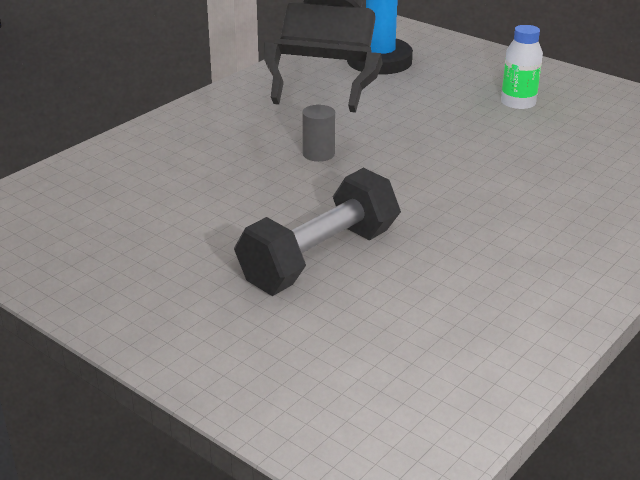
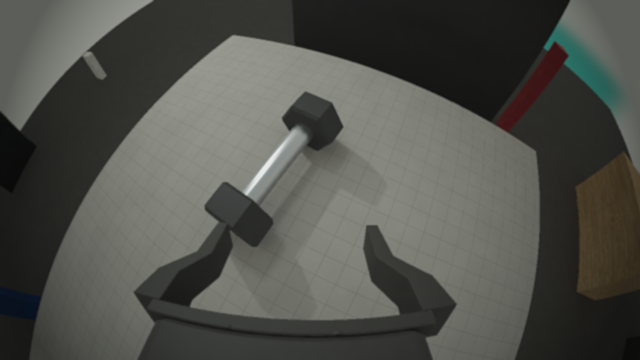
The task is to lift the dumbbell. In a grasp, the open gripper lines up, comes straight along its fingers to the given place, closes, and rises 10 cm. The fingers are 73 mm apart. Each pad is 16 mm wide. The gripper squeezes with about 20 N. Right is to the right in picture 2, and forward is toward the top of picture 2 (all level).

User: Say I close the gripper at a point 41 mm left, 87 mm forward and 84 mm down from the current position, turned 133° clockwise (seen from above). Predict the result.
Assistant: A finger hits the dumbbell on the way in.
